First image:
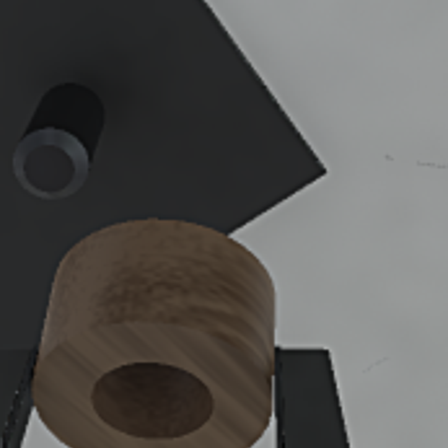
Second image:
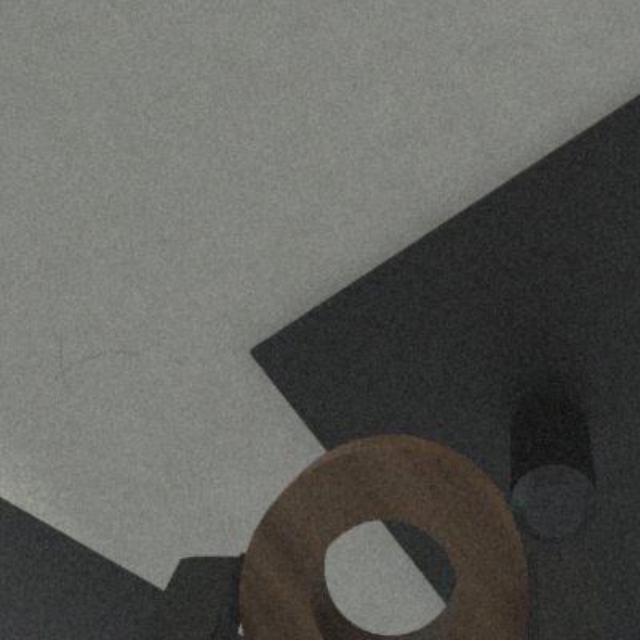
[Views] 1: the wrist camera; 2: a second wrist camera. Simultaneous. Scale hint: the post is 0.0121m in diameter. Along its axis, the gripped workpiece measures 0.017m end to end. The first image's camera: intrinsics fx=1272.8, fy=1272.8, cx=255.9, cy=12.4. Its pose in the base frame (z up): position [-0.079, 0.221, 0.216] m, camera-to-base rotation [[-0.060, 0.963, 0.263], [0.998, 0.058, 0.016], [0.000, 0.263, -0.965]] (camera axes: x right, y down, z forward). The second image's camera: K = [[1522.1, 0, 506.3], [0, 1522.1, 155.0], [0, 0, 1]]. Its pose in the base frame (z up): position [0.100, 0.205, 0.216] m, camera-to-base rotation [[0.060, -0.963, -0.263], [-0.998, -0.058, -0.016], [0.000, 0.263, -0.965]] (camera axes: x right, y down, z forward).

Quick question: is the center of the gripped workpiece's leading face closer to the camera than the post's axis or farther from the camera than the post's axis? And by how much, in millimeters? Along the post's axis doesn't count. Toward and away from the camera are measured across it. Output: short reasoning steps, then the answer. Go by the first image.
The first image: leading end at (165, 296), post at (49, 168)
The second image: leading end at (391, 566), post at (554, 511)
Let g be the gap along the axis, d the offset away from the first image's camera, and s the offset to the right in the first image
s ≈ 21.4 mm
In the first image it looks 10.5 mm out along the axis: 0.41 g + 0.91 d - 0.12 s = 10.5
In the second image it looks 5.3 mm out along the axis: 0.48 g - 0.83 d - 0.29 s = 5.3
Solving: g = 27.4 mm, d = 2.0 mm
So: Farther, 2.0 mm

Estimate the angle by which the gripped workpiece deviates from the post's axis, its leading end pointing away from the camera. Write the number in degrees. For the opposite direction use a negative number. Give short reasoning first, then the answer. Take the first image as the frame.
If it were straight, the gripped workpiece would be seen about 28° from end-on
It's seen about 49° from end-on
Its tail end leans 49 - 28 = 21° farther from the camera, so its leading end points closer to the camera
So: -21
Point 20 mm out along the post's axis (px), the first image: (27, 222)
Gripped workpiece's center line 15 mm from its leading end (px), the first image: (154, 386)
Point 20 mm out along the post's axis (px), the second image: (559, 590)
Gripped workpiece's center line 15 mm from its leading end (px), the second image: (385, 590)
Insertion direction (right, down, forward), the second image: [0.00, -0.26, 0.96]
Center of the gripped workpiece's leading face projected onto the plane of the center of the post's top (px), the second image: (406, 459)
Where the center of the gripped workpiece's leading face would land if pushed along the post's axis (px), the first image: (177, 214)

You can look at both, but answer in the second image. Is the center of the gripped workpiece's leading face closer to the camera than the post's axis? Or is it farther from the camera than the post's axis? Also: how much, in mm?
Closer, 7.0 mm

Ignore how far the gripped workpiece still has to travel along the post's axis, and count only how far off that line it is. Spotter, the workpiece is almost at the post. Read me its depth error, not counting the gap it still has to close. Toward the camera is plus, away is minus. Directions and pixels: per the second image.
+7.0 mm
